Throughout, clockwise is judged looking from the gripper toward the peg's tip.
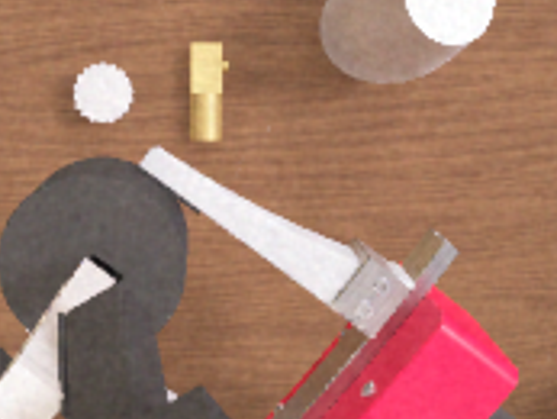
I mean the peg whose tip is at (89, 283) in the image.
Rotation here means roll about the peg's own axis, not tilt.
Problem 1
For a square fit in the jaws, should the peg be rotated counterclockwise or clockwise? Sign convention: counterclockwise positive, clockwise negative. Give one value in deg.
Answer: -20
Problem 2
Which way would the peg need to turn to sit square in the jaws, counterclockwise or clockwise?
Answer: Clockwise
